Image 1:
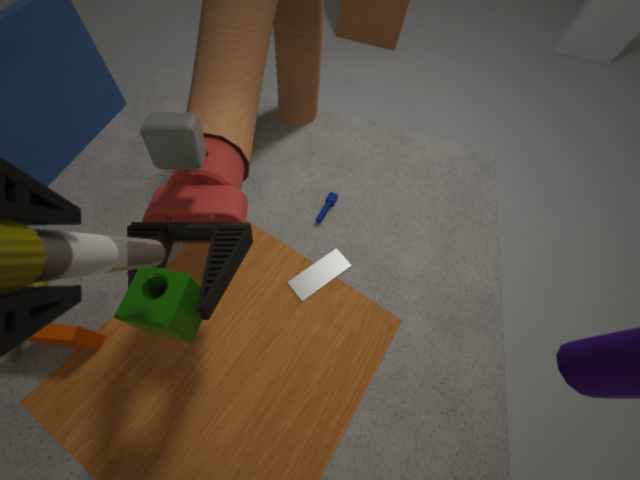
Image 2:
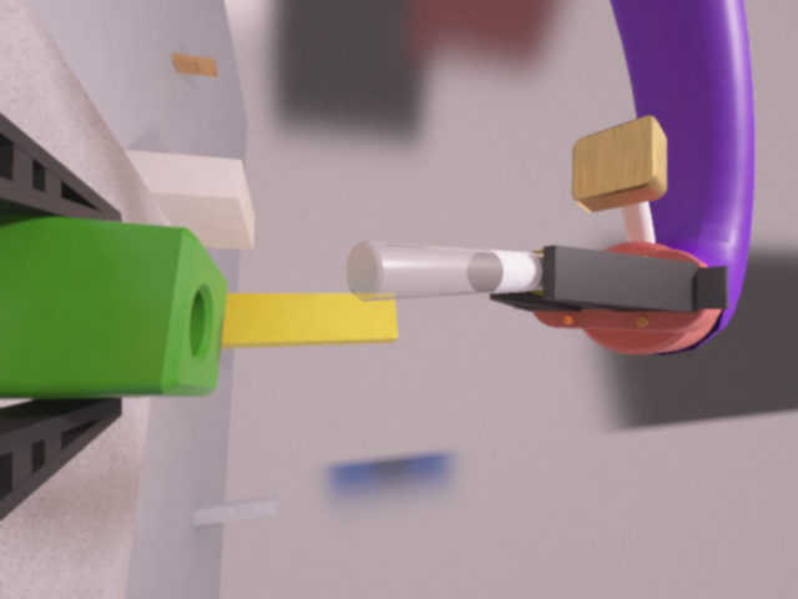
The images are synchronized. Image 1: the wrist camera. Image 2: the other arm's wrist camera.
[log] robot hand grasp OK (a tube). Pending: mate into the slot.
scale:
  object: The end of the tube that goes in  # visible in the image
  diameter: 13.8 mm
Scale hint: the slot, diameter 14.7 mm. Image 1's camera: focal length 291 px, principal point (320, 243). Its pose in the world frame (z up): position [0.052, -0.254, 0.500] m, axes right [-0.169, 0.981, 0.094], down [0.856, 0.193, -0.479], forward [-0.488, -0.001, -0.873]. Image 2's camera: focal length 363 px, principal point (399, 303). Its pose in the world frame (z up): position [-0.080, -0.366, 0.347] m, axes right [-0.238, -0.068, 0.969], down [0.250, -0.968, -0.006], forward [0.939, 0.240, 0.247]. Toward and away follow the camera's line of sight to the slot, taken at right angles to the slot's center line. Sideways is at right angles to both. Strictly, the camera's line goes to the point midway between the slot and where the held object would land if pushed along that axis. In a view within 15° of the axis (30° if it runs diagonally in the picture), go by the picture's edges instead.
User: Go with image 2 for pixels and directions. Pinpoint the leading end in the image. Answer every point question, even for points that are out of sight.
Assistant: (361, 271)
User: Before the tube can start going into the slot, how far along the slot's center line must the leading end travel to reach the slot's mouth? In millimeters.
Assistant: 34.0 mm
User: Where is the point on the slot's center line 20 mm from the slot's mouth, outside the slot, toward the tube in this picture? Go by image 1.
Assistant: (136, 273)
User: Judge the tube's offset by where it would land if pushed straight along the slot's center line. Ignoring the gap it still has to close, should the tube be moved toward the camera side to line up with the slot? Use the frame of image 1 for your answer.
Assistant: No
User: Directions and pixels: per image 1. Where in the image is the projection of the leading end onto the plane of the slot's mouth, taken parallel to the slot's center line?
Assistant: (177, 278)
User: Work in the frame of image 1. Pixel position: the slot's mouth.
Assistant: (153, 286)
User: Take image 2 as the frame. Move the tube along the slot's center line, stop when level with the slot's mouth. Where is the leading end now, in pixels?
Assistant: (199, 261)
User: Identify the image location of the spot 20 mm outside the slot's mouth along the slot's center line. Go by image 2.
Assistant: (296, 326)
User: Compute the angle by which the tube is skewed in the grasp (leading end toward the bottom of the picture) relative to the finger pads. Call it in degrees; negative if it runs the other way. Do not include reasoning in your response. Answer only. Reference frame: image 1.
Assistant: 0
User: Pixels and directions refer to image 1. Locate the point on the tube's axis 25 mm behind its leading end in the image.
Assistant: (128, 253)
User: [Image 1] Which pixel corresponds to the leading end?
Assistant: (151, 253)
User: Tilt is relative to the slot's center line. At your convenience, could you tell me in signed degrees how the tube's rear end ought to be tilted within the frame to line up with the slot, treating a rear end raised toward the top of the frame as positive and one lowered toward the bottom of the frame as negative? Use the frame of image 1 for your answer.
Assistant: +17°
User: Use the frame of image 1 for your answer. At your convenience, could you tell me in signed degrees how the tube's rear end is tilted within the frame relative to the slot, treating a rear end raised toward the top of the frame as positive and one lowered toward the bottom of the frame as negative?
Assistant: -17°
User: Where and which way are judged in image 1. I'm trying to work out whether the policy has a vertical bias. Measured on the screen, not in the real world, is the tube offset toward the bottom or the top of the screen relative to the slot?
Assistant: Top
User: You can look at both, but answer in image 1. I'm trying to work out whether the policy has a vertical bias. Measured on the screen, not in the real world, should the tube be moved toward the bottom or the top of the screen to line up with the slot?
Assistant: Bottom
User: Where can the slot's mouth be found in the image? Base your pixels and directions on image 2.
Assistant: (202, 323)
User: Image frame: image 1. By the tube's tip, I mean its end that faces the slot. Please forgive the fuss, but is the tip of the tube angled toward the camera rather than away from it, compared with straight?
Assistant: No
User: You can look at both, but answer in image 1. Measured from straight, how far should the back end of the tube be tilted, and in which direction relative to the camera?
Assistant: 24°, away from the camera
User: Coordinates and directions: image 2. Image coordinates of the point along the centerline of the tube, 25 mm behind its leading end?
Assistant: (435, 271)
